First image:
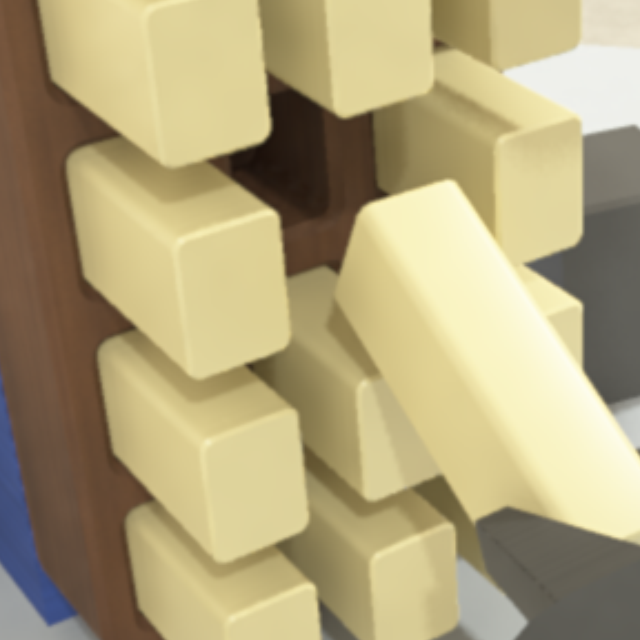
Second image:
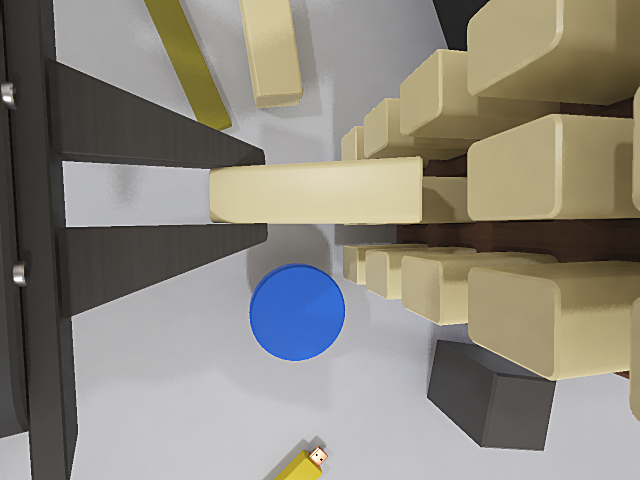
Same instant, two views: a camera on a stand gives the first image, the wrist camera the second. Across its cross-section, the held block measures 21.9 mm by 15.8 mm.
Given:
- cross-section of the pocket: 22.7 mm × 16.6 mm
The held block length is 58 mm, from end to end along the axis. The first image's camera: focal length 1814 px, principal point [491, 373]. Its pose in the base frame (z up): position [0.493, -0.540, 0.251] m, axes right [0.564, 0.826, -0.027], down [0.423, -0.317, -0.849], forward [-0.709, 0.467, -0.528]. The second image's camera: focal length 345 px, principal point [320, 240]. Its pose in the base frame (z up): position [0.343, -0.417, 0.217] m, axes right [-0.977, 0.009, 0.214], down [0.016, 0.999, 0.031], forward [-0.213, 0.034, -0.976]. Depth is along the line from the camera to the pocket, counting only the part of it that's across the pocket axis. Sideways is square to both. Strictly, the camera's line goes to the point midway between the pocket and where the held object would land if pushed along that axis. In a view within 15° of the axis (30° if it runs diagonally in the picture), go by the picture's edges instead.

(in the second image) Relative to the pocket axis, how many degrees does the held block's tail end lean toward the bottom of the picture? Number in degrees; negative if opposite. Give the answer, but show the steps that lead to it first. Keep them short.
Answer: Tip at [421, 192]
50 mm back along its center line: [252, 197]
If it were straight, that would be at [228, 192]
The difference has a component of 5.9 px toward the bottom of the picture
At about 3.71 px/mm, that's 5.9 / 3.71 = 1.6 mm
Its tail end leans asin(1.6 / 50) = 2° that way, so its tip points toward the top of the picture
Final answer: 2
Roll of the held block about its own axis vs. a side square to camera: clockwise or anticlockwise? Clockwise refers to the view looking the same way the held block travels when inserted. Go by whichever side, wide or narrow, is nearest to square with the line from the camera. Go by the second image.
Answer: anticlockwise
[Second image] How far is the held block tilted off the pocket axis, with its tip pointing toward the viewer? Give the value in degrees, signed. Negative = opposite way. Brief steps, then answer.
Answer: If it were straight, the held block would be seen about 61° from end-on
It's seen about 90° from end-on
Its tail end leans 90 - 61 = 29° away from the viewer, so its tip points toward the viewer
Final answer: 29
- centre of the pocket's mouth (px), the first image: [284, 165]
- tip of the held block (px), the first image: [392, 238]
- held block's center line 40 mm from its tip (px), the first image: [537, 464]
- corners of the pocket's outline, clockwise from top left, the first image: [228, 110], [326, 83], [337, 217], [244, 247]
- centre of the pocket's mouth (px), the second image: [519, 193]
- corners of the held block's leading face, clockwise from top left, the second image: [422, 157], [421, 219], [421, 221], [421, 171]
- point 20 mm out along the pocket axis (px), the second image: [456, 193]
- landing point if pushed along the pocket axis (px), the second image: [520, 193]
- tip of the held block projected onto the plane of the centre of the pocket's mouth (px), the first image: [284, 164]
